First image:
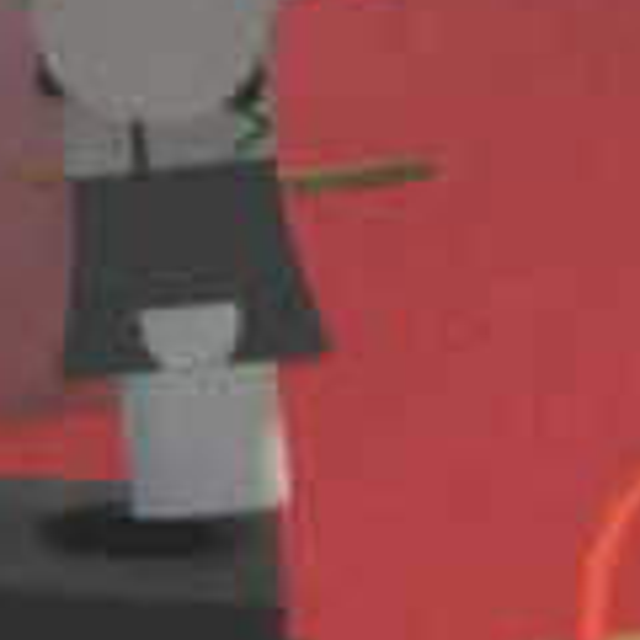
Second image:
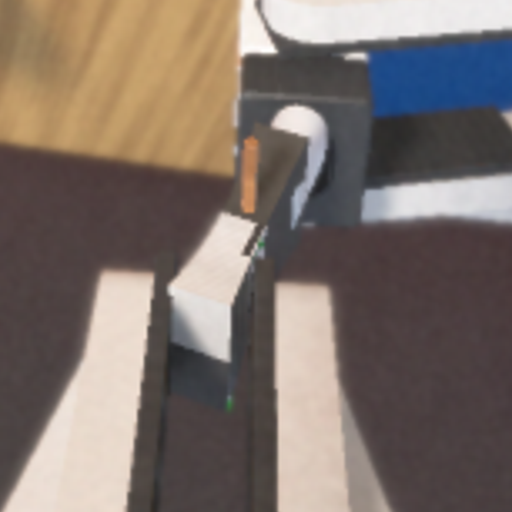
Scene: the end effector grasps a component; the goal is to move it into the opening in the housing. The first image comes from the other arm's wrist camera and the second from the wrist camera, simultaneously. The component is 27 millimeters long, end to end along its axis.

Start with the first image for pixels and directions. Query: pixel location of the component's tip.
(211, 509)

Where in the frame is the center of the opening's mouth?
(123, 529)

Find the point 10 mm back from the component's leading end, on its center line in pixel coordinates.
(188, 308)

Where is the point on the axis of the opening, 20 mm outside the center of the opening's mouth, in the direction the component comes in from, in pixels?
(136, 140)

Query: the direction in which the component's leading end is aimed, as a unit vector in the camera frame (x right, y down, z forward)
[0.10, 0.98, -0.16]

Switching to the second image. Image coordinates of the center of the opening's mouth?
(301, 163)

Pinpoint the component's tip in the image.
(301, 134)

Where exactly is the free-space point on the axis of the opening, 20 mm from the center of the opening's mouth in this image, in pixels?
(308, 304)

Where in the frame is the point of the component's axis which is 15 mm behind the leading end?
(250, 243)

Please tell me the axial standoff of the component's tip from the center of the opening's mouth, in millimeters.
1.2

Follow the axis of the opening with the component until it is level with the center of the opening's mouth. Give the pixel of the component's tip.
(301, 127)

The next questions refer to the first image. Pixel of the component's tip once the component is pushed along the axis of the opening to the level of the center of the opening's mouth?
(210, 531)

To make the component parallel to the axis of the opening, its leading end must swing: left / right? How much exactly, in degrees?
9° left

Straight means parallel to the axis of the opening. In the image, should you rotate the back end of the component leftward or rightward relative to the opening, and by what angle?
Rightward, 9°

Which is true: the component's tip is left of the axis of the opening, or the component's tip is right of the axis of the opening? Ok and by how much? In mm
4.3 mm right

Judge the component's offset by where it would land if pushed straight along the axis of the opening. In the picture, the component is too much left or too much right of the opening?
Too much right

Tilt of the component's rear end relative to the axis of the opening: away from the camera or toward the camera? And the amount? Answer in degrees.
19° away

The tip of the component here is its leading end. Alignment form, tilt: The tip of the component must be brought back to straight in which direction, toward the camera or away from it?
The tip must be brought back 19° away from the camera.
